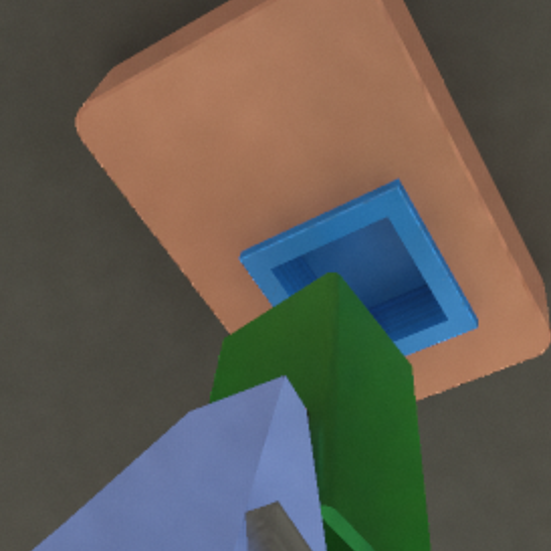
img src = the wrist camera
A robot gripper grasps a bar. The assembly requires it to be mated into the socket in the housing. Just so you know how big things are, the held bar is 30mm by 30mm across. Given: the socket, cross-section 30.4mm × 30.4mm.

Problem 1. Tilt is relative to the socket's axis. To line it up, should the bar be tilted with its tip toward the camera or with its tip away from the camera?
Tilt it 5.9° with its tip toward the camera.

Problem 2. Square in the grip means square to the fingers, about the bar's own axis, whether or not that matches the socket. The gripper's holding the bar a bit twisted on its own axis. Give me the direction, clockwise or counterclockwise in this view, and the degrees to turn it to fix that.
Clockwise, 9.9°

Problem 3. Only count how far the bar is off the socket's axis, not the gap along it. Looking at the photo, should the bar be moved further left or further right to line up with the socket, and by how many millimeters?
Further right, 7 mm

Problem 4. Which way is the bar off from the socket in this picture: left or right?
left

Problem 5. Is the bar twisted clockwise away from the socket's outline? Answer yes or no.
No

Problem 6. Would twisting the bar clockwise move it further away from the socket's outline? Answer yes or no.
No

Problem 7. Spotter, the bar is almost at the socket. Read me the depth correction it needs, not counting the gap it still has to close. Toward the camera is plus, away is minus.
+1 mm

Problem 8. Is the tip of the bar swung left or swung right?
It's swung left.
